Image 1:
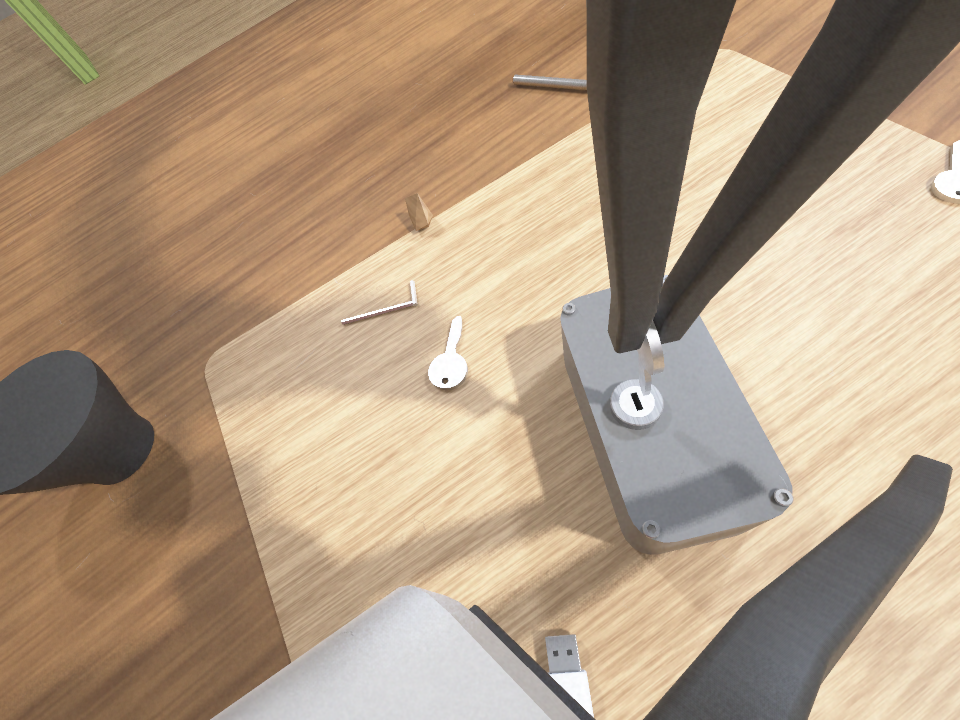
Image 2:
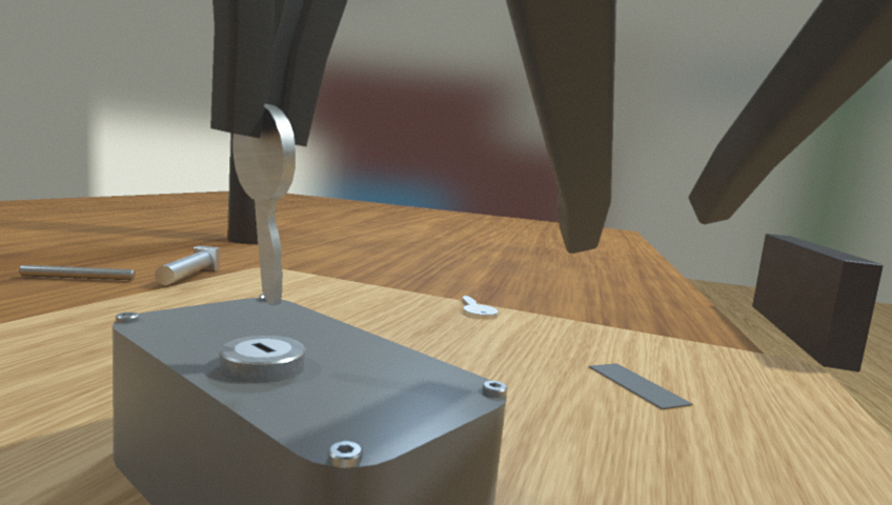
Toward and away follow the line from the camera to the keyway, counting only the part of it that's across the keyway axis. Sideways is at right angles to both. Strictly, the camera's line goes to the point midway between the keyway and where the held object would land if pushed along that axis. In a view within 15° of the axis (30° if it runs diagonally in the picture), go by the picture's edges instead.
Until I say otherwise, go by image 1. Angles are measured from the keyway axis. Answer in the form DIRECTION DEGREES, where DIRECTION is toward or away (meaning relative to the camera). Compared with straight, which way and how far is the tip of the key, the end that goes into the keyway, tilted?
toward 2
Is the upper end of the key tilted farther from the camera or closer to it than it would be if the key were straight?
farther
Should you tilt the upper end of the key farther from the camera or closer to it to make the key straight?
closer
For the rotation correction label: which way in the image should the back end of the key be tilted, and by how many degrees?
Right, 6°
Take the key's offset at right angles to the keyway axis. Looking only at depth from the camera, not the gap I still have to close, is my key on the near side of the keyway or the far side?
It's on the near side.
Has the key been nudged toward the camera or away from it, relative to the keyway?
Toward it
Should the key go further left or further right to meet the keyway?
left
